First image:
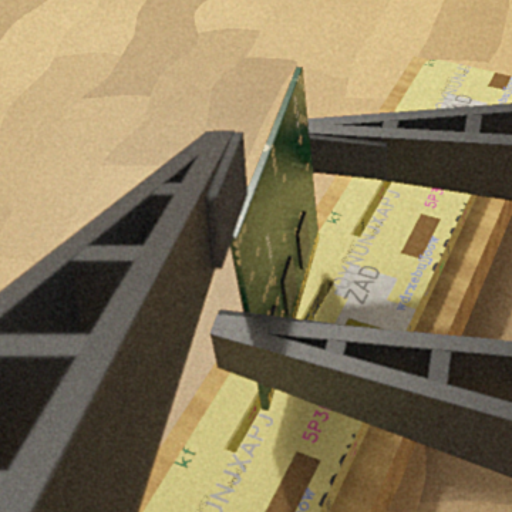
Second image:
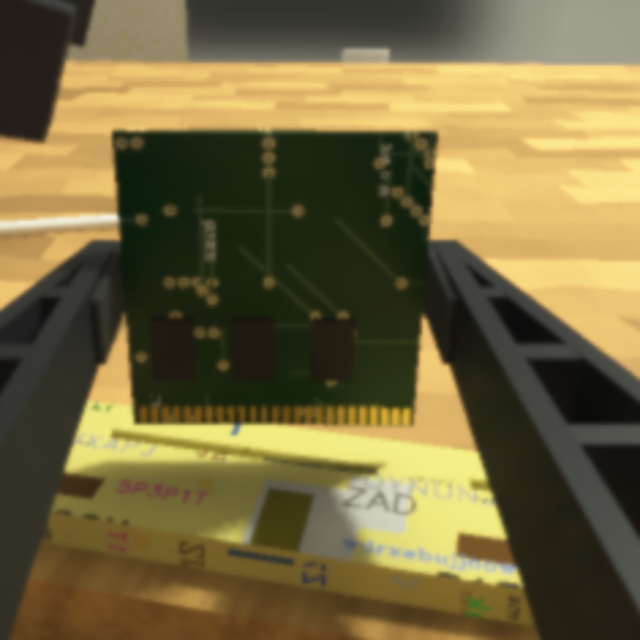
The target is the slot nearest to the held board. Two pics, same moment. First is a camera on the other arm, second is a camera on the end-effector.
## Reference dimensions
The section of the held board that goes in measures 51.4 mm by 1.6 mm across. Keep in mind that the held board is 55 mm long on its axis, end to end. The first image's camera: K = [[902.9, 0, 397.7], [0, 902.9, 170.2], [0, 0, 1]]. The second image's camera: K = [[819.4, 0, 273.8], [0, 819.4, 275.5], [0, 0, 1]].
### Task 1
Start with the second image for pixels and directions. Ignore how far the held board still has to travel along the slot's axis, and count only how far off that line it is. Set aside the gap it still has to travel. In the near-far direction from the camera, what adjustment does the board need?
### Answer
Move it farther from the camera.

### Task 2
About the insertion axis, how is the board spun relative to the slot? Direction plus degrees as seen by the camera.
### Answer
CCW 13°

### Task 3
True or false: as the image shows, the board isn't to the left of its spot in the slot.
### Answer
True

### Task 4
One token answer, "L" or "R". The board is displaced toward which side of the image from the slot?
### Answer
R

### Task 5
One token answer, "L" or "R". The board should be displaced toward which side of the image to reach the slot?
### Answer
L
